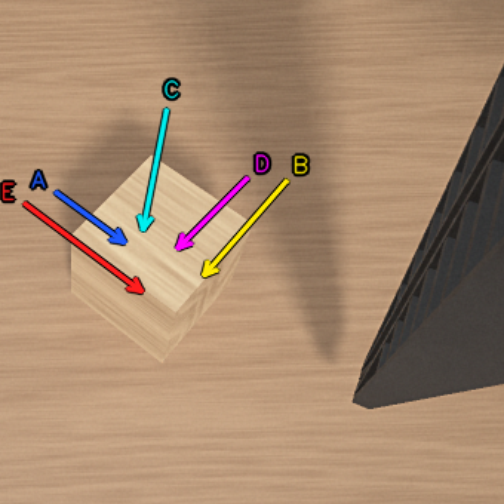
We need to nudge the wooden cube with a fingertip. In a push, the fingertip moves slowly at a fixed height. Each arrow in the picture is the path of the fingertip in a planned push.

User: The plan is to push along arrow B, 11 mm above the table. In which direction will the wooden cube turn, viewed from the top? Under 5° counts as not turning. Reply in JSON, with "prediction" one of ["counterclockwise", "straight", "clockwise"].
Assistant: {"prediction": "clockwise"}
